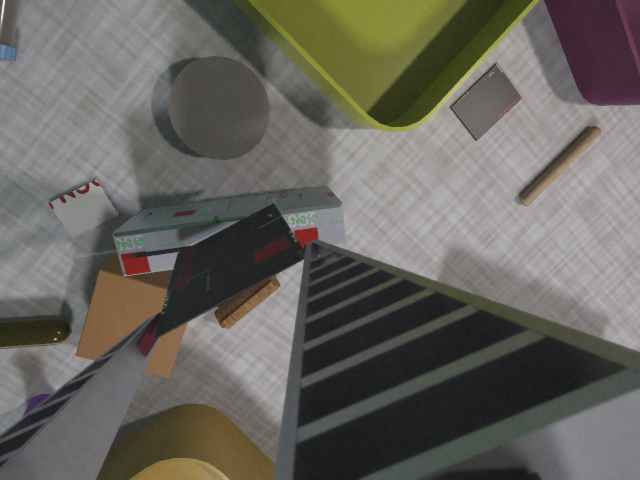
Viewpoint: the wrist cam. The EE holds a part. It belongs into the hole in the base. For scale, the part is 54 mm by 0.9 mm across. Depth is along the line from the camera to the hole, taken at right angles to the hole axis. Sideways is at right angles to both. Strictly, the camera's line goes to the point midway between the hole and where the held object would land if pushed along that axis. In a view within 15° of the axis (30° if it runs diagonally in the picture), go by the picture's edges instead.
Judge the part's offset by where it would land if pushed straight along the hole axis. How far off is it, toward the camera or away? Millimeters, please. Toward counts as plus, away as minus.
+18 mm

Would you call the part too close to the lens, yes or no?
Yes

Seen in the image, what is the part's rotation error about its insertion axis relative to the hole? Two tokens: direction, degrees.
anticlockwise 19

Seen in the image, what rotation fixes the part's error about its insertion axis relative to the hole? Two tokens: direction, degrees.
clockwise 19

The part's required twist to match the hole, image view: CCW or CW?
CW

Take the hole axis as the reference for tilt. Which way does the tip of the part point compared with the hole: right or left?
Left

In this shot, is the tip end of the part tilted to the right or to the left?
It's tilted to the left.

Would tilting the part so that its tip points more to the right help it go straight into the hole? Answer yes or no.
yes

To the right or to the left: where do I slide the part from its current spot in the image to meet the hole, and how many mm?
To the left, 13 mm

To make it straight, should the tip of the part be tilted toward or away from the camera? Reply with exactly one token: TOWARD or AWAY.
TOWARD

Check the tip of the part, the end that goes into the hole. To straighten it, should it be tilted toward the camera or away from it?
Toward the camera
